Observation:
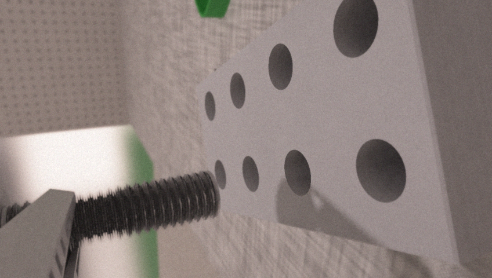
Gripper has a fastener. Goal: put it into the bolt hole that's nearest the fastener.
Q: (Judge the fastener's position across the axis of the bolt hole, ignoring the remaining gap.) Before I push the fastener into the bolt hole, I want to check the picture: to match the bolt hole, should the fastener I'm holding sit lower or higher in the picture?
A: higher
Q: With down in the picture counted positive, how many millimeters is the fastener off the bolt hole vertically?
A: 1.3 mm
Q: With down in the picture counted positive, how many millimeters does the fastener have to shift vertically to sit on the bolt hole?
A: -1.3 mm
